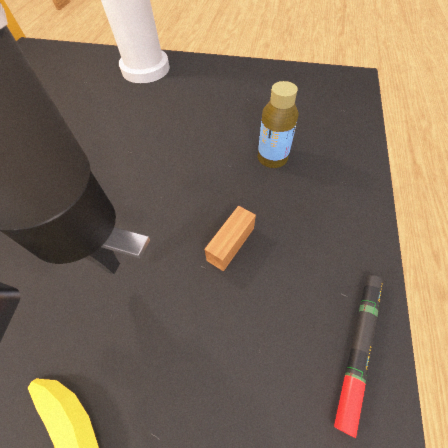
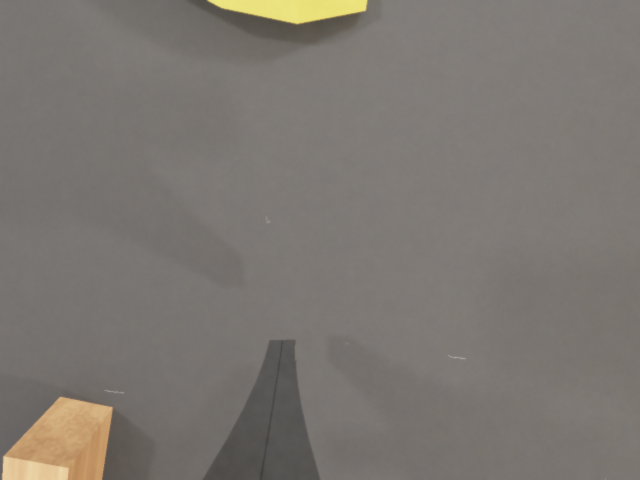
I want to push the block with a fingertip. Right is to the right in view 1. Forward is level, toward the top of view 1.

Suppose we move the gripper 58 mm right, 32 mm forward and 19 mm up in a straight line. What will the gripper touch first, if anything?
Nothing
